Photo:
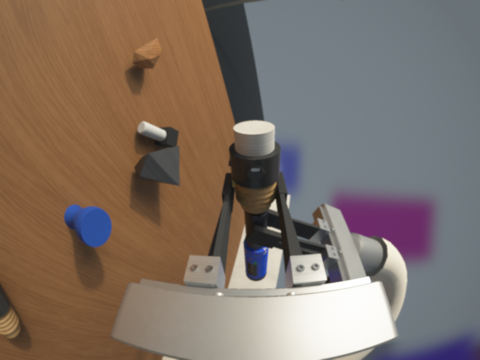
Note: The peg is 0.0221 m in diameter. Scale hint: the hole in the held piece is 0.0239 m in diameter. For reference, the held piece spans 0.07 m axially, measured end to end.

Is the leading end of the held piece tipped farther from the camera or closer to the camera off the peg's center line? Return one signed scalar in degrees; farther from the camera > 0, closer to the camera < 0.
-0.1
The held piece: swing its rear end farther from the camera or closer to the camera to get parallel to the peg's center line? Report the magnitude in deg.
0.1° closer
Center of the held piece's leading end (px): (255, 203)
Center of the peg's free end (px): (256, 208)
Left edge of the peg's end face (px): (245, 209)
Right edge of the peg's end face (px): (266, 208)
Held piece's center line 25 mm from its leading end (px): (255, 180)
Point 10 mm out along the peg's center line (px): (255, 200)
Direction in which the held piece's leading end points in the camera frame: [0.06, 0.82, 0.57]
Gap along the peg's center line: 7.3 mm
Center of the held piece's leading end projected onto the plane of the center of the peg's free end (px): (256, 209)
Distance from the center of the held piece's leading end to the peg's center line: 0.4 mm
